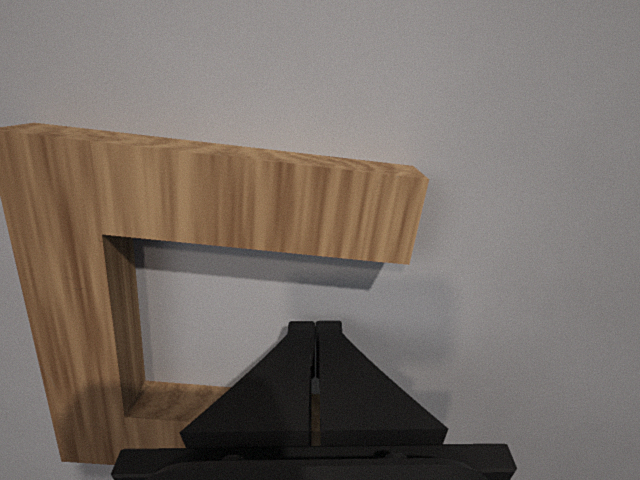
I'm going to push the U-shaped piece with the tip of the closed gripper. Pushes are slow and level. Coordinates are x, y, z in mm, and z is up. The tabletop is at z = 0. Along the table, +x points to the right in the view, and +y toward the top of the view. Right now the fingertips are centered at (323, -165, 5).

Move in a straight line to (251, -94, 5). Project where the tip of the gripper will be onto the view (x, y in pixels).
(45, 108)

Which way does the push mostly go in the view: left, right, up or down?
left

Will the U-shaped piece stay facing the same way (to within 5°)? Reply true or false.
false

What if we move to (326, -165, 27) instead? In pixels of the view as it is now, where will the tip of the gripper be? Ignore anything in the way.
(325, 373)

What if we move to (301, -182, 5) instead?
(253, 366)
